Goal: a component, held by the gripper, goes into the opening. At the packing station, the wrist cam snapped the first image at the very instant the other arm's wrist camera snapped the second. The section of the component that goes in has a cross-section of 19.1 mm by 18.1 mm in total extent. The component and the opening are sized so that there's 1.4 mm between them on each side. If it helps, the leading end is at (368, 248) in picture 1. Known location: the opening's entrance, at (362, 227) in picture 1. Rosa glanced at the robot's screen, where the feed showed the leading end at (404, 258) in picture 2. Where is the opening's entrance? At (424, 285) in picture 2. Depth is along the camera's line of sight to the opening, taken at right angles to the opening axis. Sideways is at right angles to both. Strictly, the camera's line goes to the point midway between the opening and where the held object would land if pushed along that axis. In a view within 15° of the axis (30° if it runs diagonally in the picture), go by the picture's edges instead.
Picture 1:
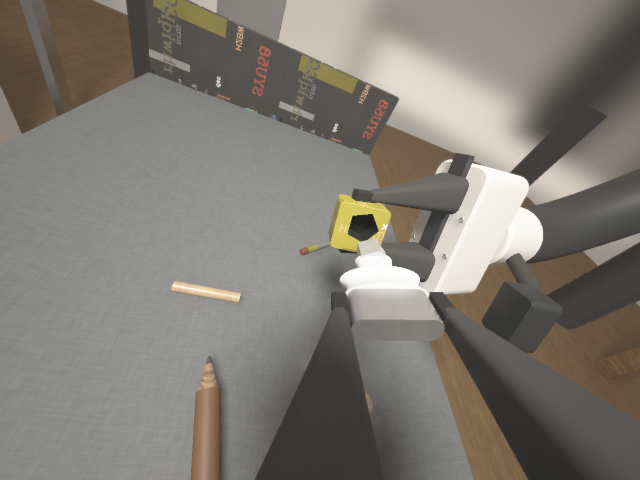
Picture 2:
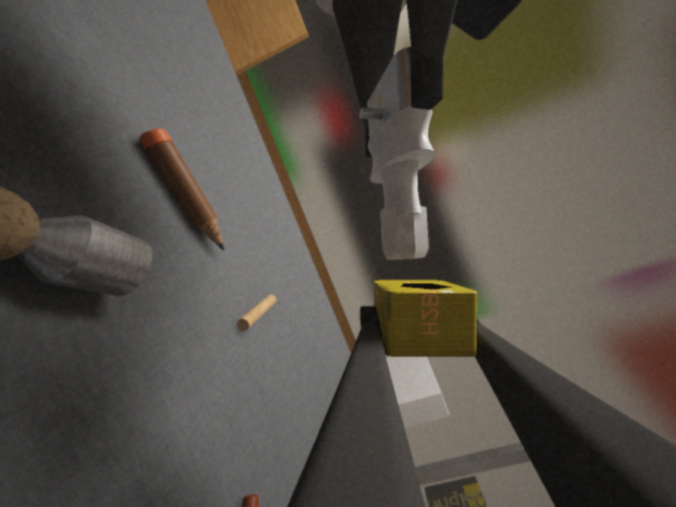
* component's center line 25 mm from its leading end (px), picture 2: (400, 197)

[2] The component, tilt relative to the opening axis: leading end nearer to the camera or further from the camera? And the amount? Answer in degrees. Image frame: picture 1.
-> nearer, 3°

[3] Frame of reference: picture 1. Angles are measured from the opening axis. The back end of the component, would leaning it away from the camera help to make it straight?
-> No
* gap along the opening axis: 12.0 mm

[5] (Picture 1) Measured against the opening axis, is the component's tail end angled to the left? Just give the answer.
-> yes

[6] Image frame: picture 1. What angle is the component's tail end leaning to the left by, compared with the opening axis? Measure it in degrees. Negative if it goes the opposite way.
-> 3
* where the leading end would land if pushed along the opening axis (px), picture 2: (404, 287)
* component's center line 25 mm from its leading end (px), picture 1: (375, 269)
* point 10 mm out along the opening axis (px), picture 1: (365, 232)
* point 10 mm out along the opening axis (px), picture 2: (424, 262)

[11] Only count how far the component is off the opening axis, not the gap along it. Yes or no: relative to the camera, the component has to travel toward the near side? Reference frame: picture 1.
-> Yes

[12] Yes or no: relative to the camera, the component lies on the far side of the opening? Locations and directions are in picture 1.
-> Yes
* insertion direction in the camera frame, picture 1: [-0.01, -0.38, 0.92]
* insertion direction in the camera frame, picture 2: [0.00, 1.00, 0.02]
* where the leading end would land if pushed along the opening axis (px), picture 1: (365, 241)

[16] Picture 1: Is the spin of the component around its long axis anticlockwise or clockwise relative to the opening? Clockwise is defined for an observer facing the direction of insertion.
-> anticlockwise

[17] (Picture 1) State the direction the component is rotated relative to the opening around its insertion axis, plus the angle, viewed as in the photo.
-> counterclockwise, 12°

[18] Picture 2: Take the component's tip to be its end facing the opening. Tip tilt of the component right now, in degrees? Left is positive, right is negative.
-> -4°
